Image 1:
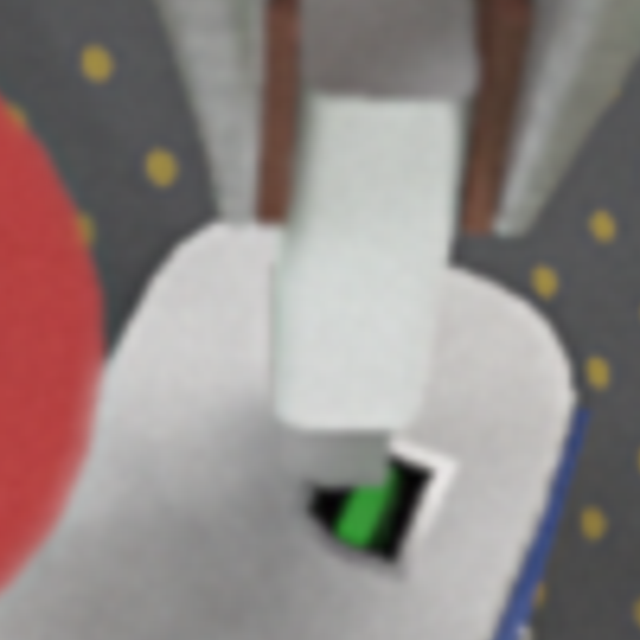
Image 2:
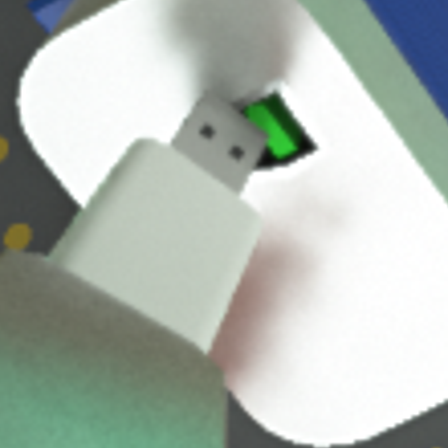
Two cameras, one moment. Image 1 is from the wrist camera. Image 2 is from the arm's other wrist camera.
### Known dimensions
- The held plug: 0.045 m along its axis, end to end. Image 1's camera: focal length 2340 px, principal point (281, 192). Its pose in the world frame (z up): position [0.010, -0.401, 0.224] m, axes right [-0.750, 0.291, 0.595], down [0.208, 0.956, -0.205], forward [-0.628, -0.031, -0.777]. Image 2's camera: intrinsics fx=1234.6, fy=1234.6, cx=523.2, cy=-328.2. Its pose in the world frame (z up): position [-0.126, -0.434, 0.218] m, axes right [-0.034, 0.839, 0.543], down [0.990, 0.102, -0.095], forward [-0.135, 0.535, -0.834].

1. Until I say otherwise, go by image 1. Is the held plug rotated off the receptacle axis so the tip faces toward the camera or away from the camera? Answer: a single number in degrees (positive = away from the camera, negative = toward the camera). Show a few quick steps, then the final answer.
Tip at (332, 440)
30 mm back along its center line: (365, 177)
If it were straight, that would be at (354, 220)
The difference has a component of 46.5 px away from the camera
At about 13.56 px/mm, that's 46.5 / 13.56 = 3.4 mm
Its tail end leans asin(3.4 / 30) = 7° that way, so its tip points toward the camera
So: -7

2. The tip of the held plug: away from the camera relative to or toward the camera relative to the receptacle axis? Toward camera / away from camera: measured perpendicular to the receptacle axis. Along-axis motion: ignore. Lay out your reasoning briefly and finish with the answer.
Image 1: tip at (332, 440), receptacle at (368, 497)
Image 2: tip at (219, 136), receptacle at (269, 135)
Let g be the gap along the axis, d the offset away from image 1's camera, and s the offset to the right in image 1
s ≈ -3.1 mm
In image 1 it looks 3.7 mm out along the axis: 0.43 g + 0.9 d + 0.02 s = 3.7
In image 2 it looks 1.3 mm out along the axis: 0.61 g - 0.35 d - 0.72 s = 1.3
Solving: g = 0.7 mm, d = 3.9 mm
So: away

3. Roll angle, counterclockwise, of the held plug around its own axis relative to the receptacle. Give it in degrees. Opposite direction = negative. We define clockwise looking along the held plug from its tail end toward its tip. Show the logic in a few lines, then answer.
Across its tip, its midline runs from (281, 438) to (382, 442)
Matched to the receptacle, that would run from (285, 422) to (378, 458)
So it's rolled about 23° counterclockwise
So: 23
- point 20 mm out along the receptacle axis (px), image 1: (386, 364)
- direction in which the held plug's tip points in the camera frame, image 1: [-0.05, 0.63, 0.77]
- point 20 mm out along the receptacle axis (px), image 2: (225, 280)
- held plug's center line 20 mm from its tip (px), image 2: (147, 264)
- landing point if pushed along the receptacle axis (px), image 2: (220, 132)
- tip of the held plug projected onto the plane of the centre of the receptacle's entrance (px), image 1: (331, 444)
